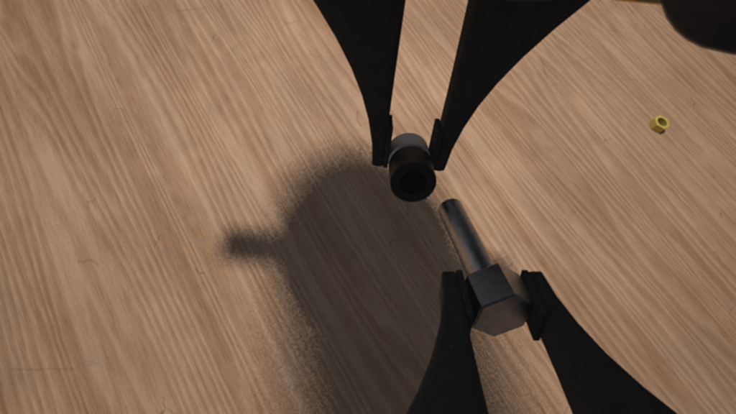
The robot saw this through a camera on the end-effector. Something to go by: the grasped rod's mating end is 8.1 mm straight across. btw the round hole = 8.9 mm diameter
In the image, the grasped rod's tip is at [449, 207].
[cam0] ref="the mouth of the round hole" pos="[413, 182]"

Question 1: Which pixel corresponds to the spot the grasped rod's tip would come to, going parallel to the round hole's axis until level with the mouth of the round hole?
[449, 205]
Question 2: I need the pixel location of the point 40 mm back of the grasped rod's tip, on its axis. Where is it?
[496, 301]
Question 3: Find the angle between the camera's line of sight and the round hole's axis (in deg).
32°
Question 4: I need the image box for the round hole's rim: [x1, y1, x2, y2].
[399, 170, 427, 194]
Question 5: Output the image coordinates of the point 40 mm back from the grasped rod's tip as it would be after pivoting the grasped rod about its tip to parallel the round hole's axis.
[475, 295]
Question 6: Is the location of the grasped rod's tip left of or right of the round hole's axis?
Right
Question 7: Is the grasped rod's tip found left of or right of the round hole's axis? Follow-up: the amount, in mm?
Right, 10 mm
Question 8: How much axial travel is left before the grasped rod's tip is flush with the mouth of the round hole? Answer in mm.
1 mm
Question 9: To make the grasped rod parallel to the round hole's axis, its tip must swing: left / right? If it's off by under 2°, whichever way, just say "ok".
Right
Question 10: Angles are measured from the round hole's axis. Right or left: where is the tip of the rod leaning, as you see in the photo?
left
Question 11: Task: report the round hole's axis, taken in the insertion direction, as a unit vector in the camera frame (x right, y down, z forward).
[0.00, -0.57, 0.82]
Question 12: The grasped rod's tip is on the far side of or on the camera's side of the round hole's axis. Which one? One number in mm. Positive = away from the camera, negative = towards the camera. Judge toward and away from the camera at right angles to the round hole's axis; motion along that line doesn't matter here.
12
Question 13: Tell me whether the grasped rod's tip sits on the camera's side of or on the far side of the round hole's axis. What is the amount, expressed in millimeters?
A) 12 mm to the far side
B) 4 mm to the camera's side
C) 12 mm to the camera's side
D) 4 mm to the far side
A
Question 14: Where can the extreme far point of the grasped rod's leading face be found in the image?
[450, 214]
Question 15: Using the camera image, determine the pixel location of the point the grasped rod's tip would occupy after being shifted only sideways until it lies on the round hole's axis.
[413, 184]
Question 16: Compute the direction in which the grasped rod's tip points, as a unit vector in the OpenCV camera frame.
[-0.16, -0.61, 0.77]
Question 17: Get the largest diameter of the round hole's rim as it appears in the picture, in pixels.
28 px
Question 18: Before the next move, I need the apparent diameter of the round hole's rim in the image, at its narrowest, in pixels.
23 px
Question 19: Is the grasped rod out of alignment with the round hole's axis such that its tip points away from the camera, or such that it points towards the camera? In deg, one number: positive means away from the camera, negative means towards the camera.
-6
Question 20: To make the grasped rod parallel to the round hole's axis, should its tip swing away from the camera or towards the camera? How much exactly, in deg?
Away, 6°
